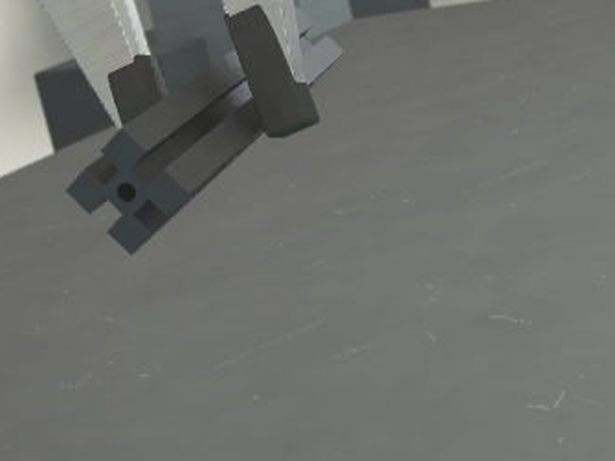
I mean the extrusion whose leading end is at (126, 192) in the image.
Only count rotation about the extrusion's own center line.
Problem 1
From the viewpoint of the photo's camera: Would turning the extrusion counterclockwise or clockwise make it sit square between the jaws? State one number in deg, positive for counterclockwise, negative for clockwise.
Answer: -22
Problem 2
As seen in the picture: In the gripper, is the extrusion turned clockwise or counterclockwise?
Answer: counterclockwise
